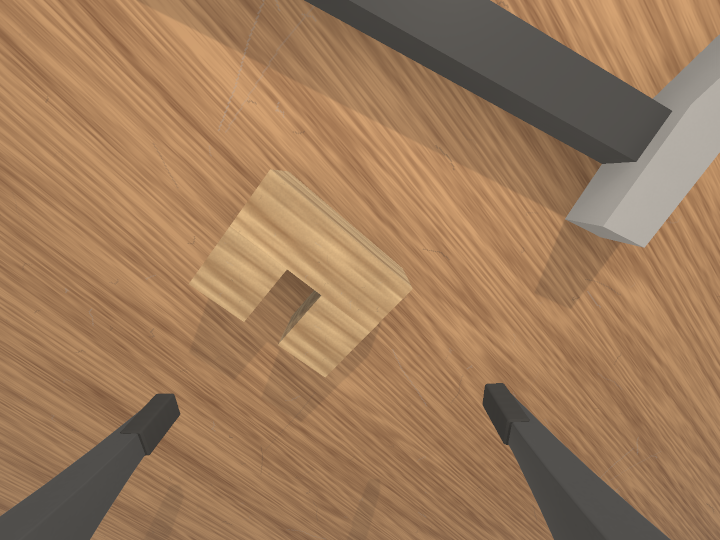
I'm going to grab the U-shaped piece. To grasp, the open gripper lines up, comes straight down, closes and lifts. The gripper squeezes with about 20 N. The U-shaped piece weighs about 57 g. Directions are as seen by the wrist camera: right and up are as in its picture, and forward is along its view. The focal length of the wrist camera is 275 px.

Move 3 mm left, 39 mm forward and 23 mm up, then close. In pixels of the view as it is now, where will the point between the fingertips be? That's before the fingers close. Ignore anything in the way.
(332, 312)

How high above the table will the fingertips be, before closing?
13 mm

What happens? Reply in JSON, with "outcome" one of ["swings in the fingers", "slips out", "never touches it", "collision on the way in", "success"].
{"outcome": "success"}
